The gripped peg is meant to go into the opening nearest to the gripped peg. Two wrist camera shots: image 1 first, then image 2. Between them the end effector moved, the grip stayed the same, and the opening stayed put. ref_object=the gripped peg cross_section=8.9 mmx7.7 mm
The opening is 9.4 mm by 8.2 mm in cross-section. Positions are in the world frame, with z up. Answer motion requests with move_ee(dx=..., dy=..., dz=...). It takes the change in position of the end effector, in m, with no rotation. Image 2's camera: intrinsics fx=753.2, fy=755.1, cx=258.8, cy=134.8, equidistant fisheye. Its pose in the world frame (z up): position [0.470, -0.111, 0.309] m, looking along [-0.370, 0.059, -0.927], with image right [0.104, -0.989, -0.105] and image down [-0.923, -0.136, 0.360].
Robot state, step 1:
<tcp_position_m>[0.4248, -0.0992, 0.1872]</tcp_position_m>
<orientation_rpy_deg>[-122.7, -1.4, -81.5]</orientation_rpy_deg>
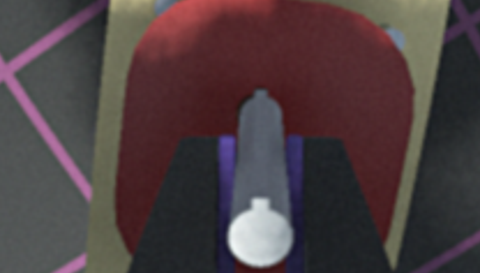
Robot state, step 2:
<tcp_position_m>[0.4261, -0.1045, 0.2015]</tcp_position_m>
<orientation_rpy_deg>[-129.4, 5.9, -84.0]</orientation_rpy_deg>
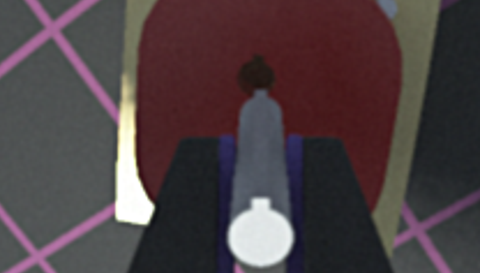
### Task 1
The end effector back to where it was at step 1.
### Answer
move_ee(dx=-0.0013, dy=0.0053, dz=-0.0143)
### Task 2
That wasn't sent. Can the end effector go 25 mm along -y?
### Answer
move_ee(dx=0.0000, dy=-0.0250, dz=0.0000)
